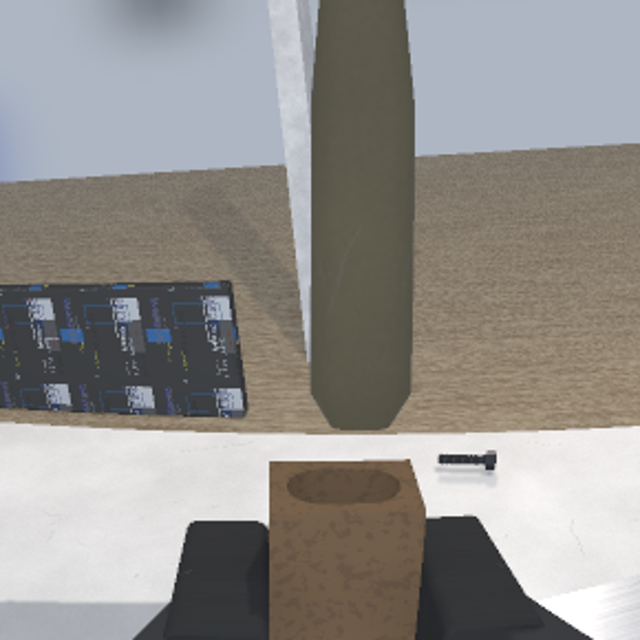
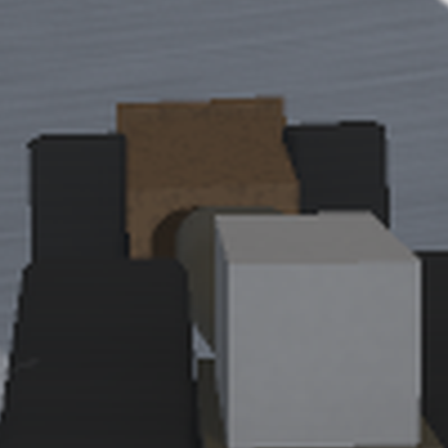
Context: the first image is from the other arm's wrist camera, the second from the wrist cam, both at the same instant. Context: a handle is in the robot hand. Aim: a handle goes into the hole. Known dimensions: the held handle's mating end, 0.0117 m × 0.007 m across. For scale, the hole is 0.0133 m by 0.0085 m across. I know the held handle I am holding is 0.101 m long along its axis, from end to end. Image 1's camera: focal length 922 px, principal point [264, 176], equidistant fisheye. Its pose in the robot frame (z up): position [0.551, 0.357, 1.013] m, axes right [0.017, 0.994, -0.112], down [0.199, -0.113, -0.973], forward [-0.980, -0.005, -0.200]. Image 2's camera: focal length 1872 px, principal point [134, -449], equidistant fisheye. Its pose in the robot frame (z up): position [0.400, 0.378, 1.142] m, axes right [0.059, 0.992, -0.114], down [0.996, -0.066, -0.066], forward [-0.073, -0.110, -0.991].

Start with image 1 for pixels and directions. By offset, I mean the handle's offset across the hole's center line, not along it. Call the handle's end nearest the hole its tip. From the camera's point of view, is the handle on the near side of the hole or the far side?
The far side.
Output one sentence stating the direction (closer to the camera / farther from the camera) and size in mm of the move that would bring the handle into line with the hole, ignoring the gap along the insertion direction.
Move it 2.9 mm closer to the camera.
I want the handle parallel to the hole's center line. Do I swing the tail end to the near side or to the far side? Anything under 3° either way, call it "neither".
Near side
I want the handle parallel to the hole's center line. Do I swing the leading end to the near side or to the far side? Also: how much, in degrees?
8° to the far side
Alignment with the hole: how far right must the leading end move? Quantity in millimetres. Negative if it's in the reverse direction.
-1.6
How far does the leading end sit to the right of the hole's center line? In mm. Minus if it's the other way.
+1.6
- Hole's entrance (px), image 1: [344, 485]
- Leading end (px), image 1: [360, 425]
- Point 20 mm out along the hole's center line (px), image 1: [349, 324]
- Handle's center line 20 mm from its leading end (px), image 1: [362, 255]
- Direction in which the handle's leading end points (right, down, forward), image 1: [0.00, 1.00, 0.03]
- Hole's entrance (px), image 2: [214, 245]
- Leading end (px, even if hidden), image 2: [235, 235]
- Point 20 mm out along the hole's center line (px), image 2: [222, 302]
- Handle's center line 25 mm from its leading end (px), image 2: [247, 271]
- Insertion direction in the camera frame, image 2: [0.00, 0.10, 0.99]
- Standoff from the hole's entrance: 6.6 mm
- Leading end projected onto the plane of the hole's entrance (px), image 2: [232, 219]
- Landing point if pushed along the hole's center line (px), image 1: [358, 474]
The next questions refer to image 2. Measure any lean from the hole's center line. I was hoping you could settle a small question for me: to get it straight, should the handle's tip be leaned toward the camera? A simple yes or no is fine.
Yes
